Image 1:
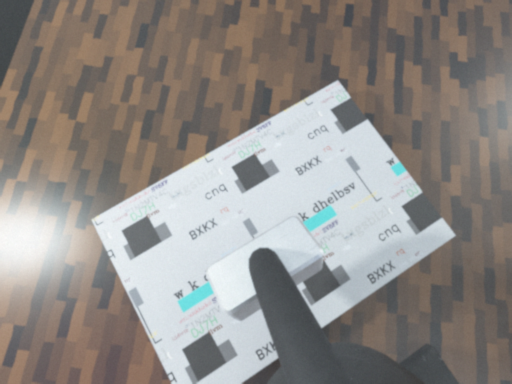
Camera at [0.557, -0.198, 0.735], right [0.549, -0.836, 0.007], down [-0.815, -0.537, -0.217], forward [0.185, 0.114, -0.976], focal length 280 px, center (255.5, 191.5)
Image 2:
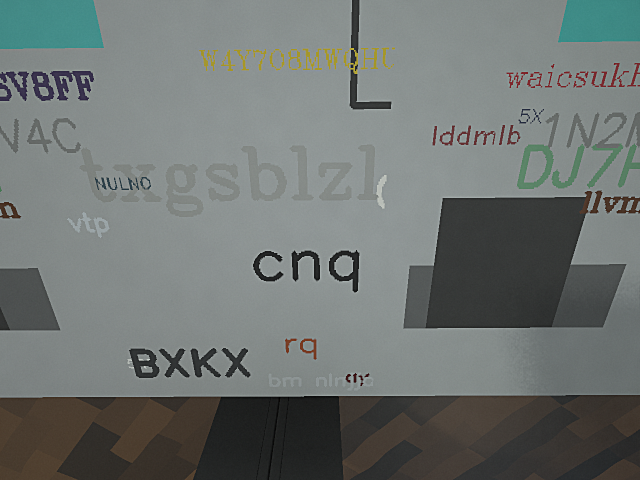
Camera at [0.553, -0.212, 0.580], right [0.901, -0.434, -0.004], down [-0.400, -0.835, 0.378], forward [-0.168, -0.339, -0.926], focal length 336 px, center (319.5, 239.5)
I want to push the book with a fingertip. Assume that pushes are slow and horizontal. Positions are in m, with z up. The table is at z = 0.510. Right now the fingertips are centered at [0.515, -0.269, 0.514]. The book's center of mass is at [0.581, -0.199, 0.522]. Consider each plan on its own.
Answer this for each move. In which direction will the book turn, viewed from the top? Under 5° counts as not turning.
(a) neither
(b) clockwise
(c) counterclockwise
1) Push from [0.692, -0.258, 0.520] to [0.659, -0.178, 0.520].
c
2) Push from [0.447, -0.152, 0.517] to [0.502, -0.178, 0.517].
a
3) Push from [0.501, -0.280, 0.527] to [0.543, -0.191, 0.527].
b
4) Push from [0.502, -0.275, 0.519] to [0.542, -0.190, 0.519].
b
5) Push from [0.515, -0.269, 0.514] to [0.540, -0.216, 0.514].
b
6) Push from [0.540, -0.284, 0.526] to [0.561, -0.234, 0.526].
a
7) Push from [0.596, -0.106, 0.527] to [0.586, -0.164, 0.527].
a
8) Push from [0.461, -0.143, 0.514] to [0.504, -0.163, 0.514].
a
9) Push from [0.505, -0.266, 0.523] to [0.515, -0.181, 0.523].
b
